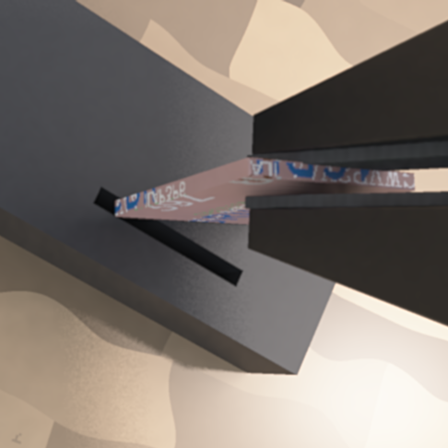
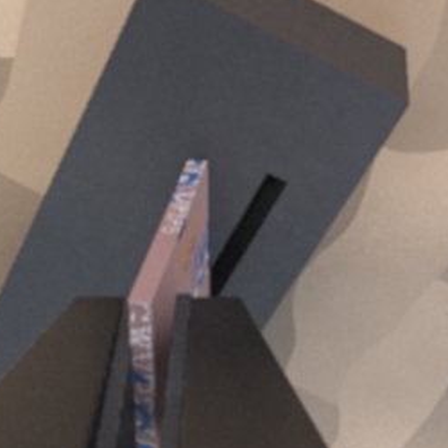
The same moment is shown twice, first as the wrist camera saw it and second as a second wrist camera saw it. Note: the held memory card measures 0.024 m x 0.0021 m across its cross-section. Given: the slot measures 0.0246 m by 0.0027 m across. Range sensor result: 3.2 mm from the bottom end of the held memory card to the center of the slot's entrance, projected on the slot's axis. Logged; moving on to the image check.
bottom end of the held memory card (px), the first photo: [192, 213]
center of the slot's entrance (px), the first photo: [170, 237]
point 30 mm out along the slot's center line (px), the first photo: [277, 215]
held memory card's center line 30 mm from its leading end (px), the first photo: [325, 177]
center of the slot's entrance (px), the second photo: [229, 257]
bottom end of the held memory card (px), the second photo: [199, 257]
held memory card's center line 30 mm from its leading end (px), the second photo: [148, 403]
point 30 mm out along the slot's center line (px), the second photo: [199, 423]
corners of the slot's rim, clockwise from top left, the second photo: [267, 172], [288, 182], [195, 334], [176, 326]
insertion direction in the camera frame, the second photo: [0.09, -0.58, 0.81]
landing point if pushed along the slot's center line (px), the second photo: [202, 243]
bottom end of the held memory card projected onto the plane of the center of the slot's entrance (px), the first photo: [182, 216]

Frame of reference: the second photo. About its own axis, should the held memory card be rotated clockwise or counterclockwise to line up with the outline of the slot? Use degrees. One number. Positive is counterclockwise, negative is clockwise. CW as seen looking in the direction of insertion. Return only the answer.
-27

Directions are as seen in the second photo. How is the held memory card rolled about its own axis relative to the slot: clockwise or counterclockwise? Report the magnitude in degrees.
counterclockwise, 27°

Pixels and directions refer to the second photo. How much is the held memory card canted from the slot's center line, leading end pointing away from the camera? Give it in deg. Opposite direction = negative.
+5

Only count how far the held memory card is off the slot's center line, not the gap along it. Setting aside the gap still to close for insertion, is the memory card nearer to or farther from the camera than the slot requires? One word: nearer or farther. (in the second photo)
nearer

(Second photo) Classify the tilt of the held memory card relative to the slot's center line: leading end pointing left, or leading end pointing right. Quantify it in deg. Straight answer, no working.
right, 3°

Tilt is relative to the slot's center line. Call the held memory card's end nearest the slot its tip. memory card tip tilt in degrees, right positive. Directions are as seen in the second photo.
3

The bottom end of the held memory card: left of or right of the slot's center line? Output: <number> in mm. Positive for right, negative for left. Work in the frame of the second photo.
-3

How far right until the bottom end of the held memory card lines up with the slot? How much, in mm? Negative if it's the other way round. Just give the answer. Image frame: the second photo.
+3

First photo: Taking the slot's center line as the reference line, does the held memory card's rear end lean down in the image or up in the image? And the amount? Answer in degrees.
up, 1°
